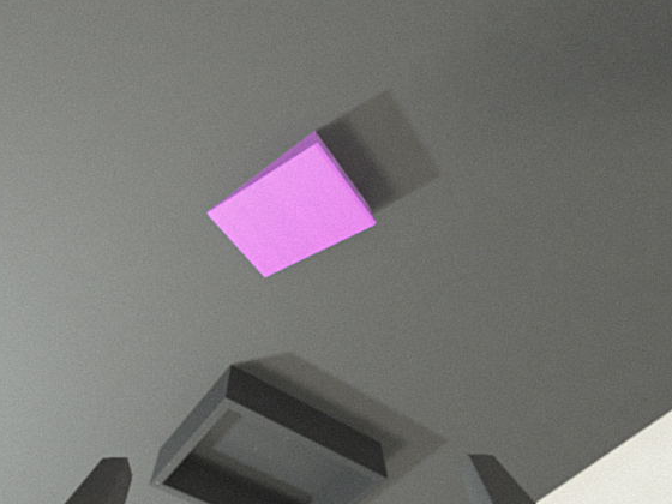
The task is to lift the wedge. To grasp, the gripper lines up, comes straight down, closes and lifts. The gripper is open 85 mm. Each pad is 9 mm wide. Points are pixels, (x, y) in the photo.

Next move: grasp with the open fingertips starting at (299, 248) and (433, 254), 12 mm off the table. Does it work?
No.
